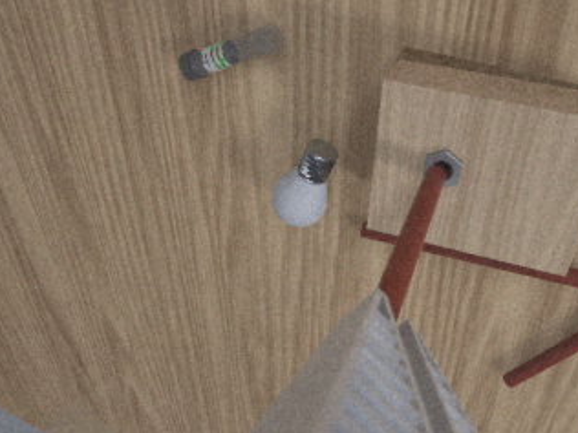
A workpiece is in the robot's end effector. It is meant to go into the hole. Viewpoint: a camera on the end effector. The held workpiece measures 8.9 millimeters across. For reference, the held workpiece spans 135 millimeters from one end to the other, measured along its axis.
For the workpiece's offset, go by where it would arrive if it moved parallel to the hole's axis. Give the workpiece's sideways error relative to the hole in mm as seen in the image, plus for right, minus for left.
-1.7 mm
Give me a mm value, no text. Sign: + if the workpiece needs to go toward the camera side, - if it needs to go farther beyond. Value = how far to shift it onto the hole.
2.7
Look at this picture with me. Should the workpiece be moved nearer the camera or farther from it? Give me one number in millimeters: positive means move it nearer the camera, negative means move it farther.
+2.7 mm
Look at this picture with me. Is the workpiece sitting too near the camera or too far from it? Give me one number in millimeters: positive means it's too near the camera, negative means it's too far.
-2.7 mm
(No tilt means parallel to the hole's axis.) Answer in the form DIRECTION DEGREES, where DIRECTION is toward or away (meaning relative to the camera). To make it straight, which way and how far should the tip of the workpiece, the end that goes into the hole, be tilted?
toward 4
